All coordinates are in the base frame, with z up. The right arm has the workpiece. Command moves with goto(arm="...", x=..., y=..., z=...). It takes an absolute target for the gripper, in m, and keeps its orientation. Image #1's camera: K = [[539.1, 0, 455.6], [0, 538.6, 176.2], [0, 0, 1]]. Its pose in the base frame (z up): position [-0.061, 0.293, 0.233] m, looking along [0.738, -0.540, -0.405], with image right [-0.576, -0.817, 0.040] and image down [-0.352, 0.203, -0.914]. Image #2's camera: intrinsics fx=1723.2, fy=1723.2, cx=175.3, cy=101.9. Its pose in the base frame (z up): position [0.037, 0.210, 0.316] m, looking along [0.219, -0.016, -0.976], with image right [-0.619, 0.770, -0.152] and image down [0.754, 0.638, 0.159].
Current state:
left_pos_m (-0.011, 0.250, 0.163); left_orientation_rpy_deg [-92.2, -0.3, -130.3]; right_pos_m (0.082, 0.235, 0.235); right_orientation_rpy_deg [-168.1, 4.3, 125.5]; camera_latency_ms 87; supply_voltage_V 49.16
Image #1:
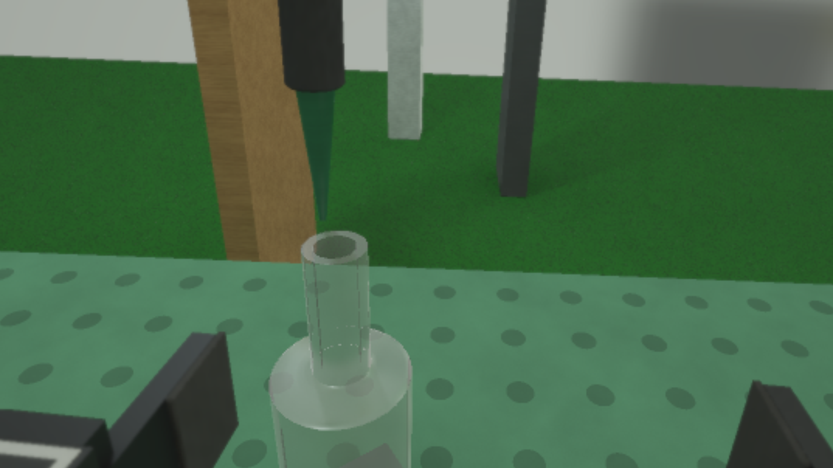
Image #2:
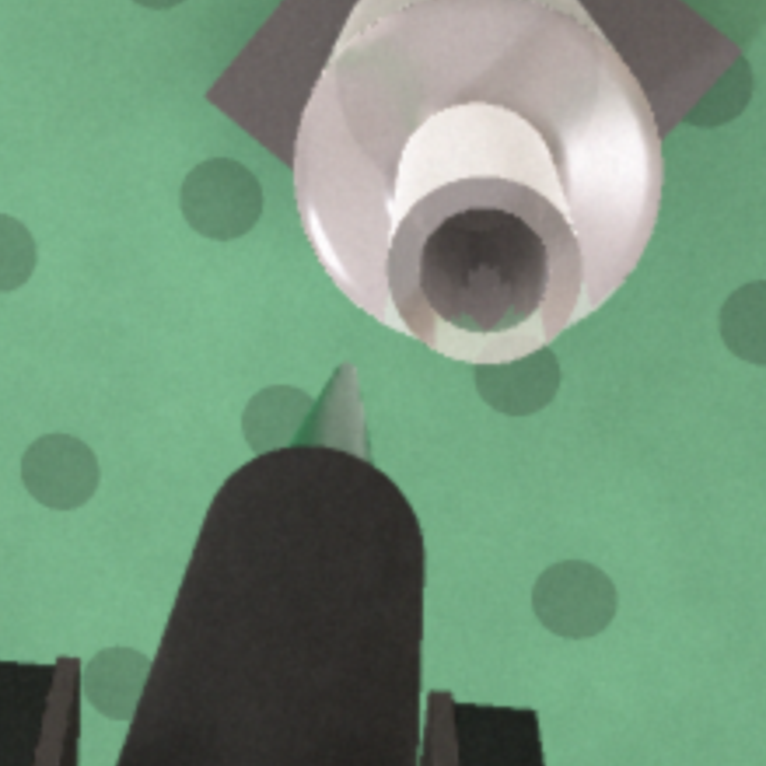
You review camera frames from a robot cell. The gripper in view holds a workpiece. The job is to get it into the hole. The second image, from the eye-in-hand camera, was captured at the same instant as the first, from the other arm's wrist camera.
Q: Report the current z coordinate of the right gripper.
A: 0.235
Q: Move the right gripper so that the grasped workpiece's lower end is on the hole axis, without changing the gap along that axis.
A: goto(arm="right", x=0.065, y=0.238, z=0.235)
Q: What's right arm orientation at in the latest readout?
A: [-168.1, 4.3, 125.5]
